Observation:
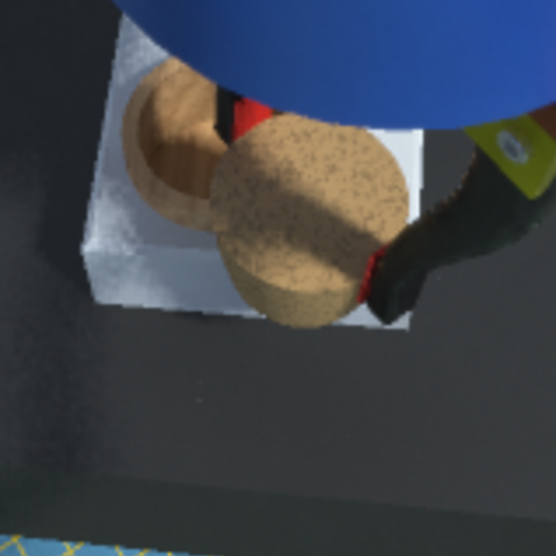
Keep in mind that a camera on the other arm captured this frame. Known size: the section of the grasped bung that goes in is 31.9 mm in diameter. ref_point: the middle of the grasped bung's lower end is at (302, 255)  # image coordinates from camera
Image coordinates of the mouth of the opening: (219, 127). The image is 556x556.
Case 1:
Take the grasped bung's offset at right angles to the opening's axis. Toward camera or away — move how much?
28.4 mm away from the camera.
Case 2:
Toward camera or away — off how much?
28.4 mm toward the camera.
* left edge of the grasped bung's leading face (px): (226, 256)
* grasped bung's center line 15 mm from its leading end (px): (306, 220)
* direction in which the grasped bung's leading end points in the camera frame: [0.03, 0.49, 0.87]
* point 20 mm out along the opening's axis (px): (215, 71)
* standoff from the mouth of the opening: 0.9 mm
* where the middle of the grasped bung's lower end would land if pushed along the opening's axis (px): (302, 257)
